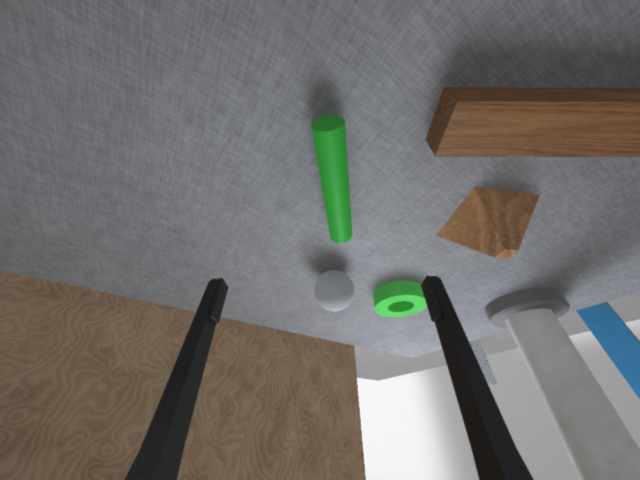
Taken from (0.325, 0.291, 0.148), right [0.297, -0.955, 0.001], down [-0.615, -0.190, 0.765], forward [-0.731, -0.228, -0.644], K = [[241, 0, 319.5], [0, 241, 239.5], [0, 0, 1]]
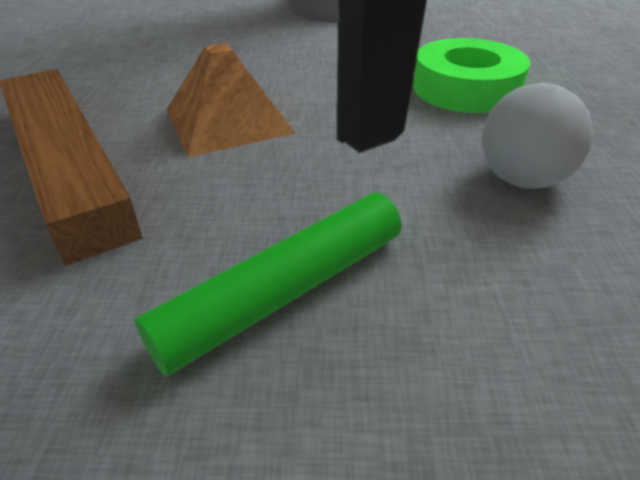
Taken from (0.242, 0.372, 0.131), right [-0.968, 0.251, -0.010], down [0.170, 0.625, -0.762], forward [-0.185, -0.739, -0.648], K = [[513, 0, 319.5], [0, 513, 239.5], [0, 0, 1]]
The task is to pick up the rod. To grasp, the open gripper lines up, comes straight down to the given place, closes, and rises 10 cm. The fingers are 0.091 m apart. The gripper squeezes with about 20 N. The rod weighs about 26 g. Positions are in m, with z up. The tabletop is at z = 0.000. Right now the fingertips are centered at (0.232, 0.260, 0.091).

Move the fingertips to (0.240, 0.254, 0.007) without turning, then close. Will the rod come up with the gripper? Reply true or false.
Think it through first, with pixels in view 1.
Open fingertips: (266, 167) and (403, 164)
Their height above the table: 0.007 m
Way in: clear.
The fingers overlap it by 0.013 m from their tips.
Width at the pads: 0.019 m
Once gripped, the pads press on it about 5° from head-on.
Weight: about 26 g
Center of mass: (335, 190), 0.018 m horizontally from the middle of where it's gripped
The pads can hold that.
Answer: true

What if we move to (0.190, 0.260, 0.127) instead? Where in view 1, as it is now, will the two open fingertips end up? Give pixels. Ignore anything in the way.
(207, 386) and (391, 385)

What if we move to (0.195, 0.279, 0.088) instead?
(190, 305) and (351, 303)
